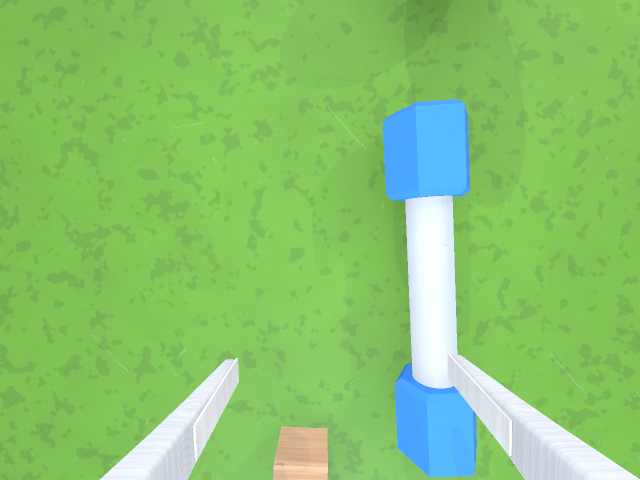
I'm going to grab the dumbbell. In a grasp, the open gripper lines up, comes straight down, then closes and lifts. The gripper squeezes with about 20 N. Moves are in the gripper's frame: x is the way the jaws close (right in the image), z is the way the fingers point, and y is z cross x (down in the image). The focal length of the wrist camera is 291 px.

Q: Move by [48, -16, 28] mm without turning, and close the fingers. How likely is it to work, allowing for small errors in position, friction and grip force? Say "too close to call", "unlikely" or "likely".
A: unlikely
